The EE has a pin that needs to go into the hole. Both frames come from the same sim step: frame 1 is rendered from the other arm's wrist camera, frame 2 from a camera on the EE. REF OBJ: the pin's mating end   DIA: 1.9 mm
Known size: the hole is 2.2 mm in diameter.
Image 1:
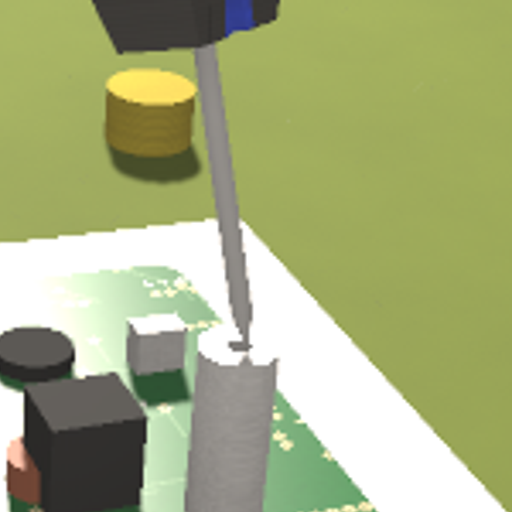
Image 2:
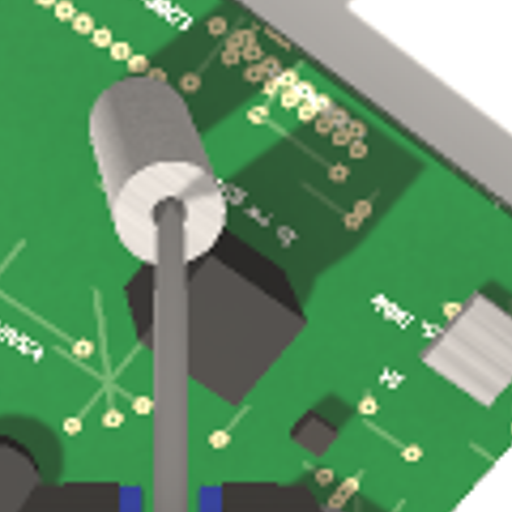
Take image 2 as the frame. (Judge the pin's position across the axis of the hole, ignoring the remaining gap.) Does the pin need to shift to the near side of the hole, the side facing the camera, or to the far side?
far
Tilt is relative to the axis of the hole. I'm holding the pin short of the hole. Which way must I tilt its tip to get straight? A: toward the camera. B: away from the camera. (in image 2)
B
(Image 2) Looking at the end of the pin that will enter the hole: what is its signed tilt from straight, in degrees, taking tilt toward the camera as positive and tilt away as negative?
15°
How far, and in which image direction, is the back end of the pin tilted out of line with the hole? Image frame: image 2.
12° to the left
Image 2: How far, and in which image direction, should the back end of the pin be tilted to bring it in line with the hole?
12° to the right
